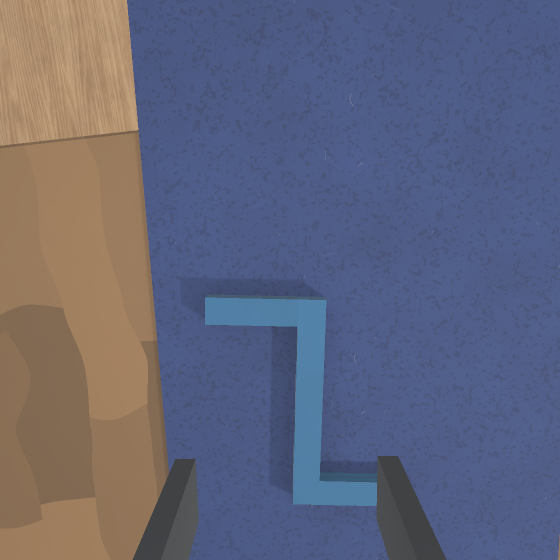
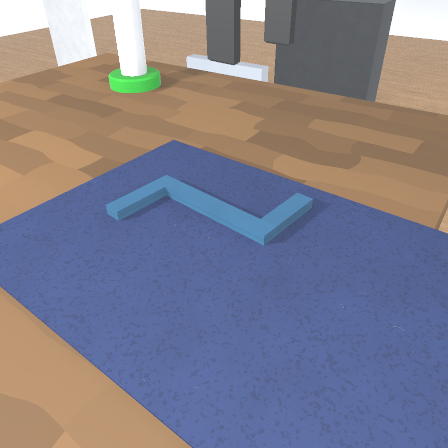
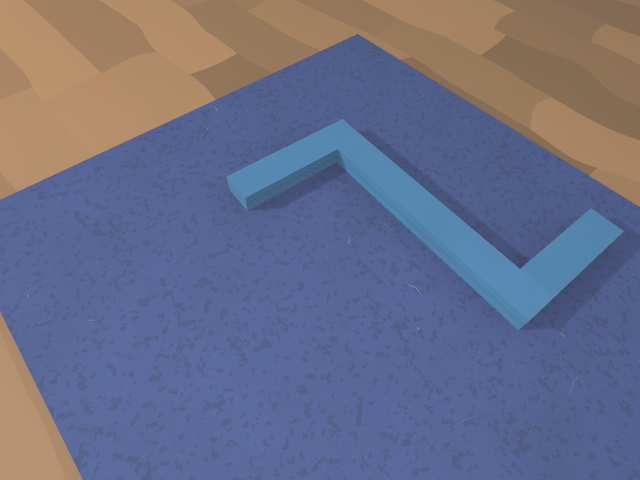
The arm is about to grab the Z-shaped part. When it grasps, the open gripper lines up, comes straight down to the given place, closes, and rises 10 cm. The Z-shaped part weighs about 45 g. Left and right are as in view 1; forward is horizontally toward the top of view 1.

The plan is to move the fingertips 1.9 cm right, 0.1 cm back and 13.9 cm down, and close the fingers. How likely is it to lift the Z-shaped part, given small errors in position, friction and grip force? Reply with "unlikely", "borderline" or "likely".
borderline
